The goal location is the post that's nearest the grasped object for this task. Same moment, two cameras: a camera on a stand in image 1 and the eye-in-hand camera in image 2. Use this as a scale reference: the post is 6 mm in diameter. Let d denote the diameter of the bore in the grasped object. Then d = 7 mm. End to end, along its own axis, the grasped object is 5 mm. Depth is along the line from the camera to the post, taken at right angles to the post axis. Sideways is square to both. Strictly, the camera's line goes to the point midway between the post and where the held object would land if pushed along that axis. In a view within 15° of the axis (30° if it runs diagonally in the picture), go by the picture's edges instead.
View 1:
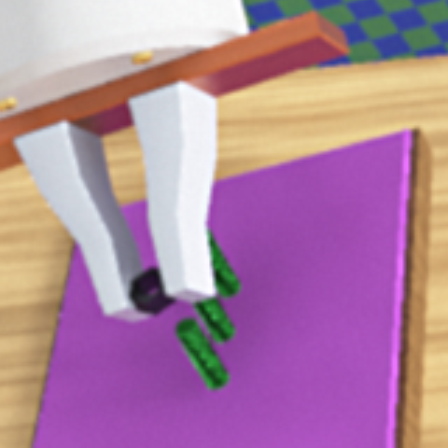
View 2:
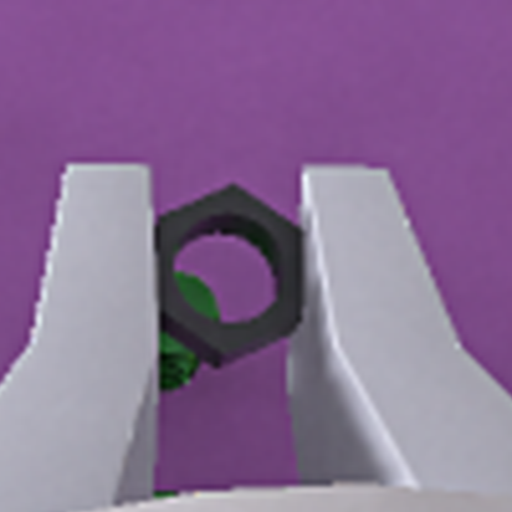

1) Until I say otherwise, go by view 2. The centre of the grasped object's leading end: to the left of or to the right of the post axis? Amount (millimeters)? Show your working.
Leading end at [221, 286], post at [178, 312]
Gap along the axis ≈ 10.0 mm
Pushed straight on, it lands at [210, 312]
Its miss has a component of 31.7 px right
Scale that way ≈ 14.26 px/mm
Offset = 31.7 / 14.26 = 2.2 mm
Answer: right, 2.2 mm
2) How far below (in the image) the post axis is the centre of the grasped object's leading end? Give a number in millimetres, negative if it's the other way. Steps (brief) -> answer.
Leading end at [221, 286], post at [178, 312]
Gap along the axis ≈ 10.0 mm
Pushed straight on, it lands at [210, 312]
Its miss has a component of 0.3 px toward the bottom of the picture
Scale that way ≈ 14.31 px/mm
Offset = 0.3 / 14.31 = 0.0 mm
Answer: 0.0
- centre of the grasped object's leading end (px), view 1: [158, 298]
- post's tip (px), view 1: [185, 325]
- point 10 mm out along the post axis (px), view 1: [167, 295]
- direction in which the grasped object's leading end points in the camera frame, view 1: [0.43, 0.73, 0.53]
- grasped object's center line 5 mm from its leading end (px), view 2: [229, 267]
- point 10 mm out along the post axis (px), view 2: [187, 285]
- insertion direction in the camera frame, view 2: [0.00, 0.35, 0.94]
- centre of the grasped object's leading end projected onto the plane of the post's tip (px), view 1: [176, 328]
